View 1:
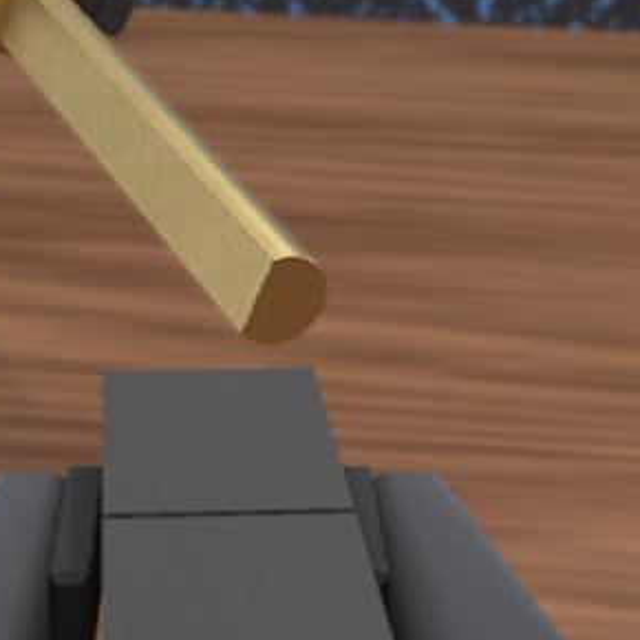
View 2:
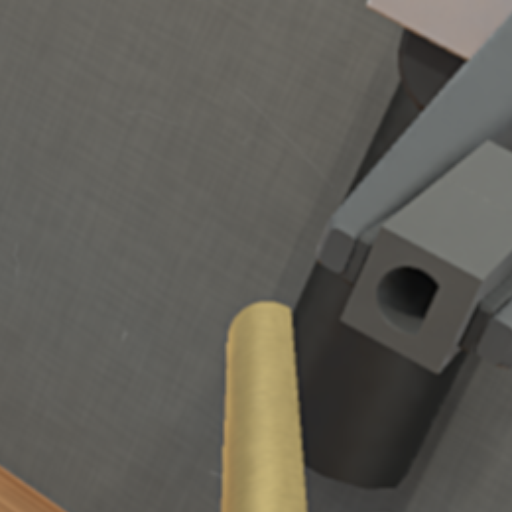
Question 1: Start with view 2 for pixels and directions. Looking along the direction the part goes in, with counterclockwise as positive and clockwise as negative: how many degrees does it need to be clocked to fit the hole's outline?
-21°
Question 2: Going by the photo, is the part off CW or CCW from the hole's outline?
It's off 21° CCW.
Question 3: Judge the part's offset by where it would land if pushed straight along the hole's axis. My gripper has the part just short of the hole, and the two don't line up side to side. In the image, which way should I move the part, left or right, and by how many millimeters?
Right, 5.6 mm
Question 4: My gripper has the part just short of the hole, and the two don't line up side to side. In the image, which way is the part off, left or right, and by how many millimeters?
Left, 5.6 mm
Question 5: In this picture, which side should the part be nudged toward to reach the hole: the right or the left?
It should be nudged toward the right.
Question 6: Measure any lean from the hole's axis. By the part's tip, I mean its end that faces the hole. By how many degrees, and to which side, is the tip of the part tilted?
24° to the left
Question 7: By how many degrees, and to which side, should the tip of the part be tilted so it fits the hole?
24° to the right
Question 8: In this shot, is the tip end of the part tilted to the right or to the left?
It's tilted to the left.
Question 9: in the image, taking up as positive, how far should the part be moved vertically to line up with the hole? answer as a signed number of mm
-4.1 mm
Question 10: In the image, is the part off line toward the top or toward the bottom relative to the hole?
Toward the top
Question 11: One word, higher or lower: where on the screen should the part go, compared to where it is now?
lower
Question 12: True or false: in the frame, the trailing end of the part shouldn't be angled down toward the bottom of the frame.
False
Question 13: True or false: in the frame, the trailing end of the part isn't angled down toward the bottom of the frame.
True
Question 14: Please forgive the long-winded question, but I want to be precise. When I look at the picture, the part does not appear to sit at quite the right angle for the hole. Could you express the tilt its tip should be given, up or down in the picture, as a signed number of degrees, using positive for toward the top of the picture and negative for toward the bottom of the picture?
+4°
